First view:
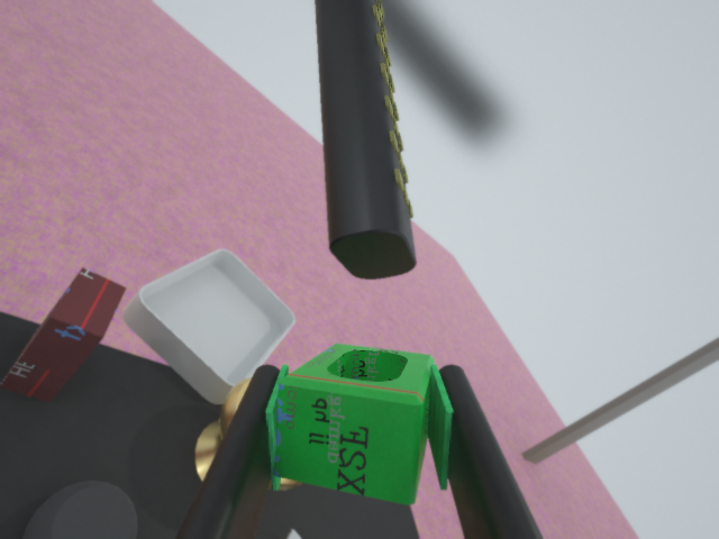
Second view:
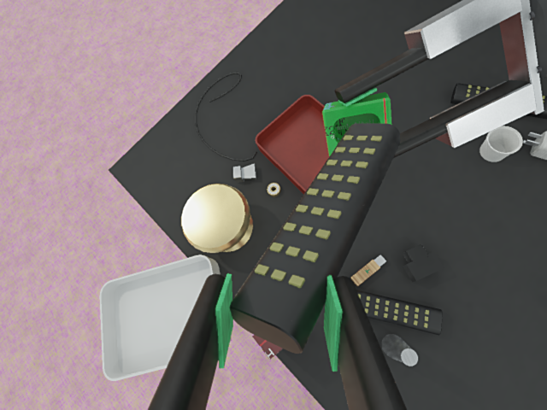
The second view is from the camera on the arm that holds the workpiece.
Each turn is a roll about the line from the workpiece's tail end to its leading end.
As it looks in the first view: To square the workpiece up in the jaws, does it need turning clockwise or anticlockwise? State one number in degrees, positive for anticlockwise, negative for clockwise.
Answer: 19

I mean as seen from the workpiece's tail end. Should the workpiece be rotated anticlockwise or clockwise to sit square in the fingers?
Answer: clockwise

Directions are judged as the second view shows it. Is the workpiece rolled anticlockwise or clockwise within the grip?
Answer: anticlockwise

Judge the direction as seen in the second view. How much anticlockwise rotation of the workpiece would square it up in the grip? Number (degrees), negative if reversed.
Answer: -19
